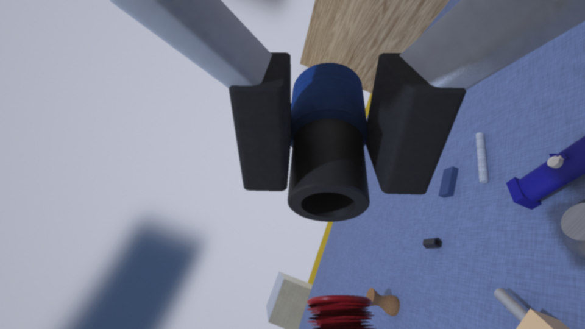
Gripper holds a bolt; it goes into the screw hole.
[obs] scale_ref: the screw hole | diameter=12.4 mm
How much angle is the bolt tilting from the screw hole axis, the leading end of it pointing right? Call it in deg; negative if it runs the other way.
-3
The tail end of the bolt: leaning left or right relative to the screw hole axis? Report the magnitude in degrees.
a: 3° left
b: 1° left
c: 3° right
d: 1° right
c
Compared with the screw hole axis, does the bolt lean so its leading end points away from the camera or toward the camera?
toward
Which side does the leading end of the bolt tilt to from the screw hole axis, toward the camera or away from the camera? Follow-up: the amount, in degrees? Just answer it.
toward, 2°
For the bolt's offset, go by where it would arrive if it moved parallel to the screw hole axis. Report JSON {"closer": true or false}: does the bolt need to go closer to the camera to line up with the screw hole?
{"closer": false}
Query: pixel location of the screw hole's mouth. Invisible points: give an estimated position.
(327, 205)
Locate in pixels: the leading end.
(338, 299)
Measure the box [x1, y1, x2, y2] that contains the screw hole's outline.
[300, 192, 355, 217]
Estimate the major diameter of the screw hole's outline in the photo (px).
54 px
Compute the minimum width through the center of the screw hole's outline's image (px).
25 px
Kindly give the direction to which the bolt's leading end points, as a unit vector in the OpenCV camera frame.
[0.01, -0.83, 0.56]
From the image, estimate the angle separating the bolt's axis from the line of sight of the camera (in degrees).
83°
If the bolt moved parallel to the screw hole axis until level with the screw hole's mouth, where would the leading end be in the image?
(336, 202)
